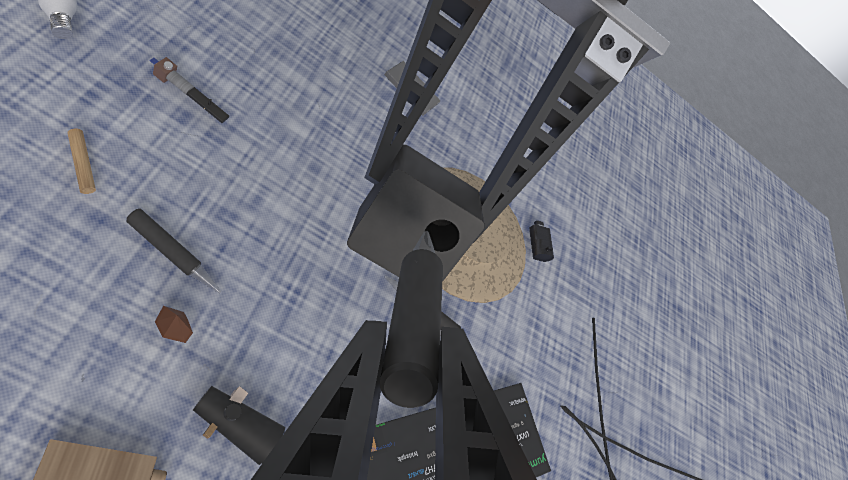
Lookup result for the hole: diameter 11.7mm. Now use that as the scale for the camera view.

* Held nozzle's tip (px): (426, 233)
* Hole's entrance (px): (441, 235)
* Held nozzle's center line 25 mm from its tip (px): (421, 273)
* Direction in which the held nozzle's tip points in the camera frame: [0.07, -0.44, 0.90]
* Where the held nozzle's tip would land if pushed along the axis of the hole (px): (426, 222)
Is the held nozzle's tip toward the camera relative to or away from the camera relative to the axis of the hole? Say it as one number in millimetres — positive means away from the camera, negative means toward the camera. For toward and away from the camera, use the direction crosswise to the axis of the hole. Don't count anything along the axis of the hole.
-4.7
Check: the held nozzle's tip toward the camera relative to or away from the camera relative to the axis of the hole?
Toward
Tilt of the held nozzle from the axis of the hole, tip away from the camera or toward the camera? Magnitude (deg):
0°
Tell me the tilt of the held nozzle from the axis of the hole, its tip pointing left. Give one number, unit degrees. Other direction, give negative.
-1
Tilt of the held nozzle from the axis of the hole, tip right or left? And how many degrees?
1° right
